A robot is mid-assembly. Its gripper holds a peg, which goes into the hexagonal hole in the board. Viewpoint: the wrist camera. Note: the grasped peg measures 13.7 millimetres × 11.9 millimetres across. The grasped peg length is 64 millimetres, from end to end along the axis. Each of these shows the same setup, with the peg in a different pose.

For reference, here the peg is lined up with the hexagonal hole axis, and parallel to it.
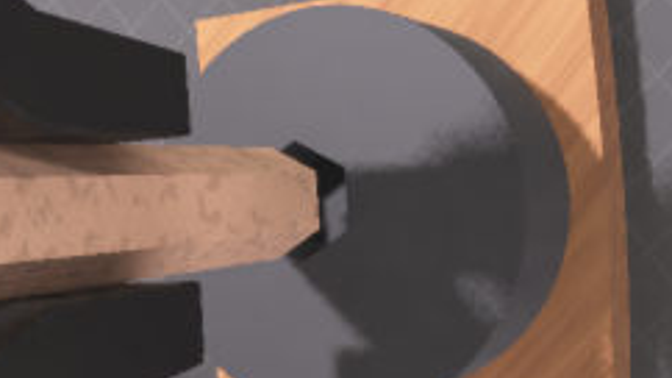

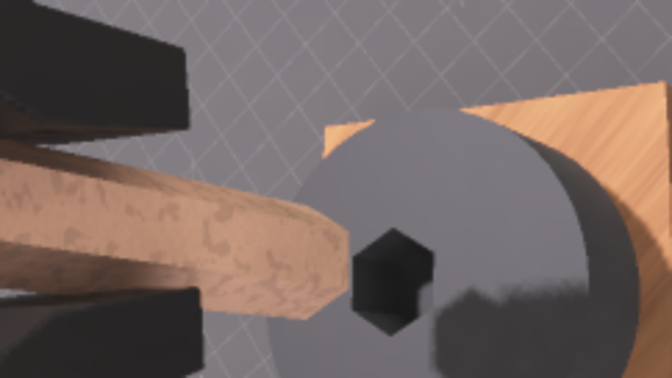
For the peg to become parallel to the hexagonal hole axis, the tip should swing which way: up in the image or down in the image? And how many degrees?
0 deg
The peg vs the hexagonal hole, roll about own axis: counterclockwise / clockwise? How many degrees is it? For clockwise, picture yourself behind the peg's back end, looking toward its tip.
counterclockwise, 1 deg
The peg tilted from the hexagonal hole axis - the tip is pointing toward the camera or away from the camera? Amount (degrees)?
0 deg

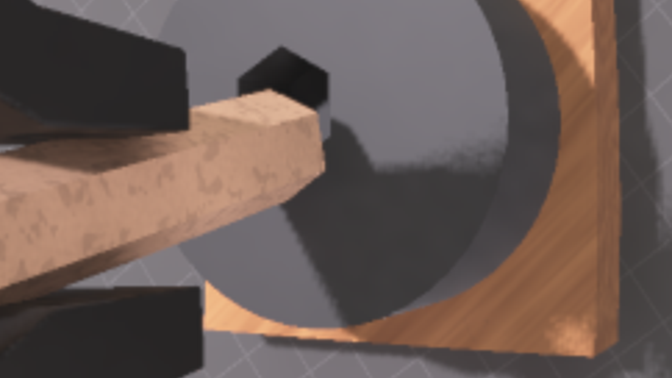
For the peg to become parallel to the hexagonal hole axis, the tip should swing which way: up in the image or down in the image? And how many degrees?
down, 9 deg
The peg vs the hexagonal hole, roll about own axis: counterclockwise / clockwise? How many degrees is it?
counterclockwise, 4 deg
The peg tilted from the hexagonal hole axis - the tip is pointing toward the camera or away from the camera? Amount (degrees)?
away, 1 deg
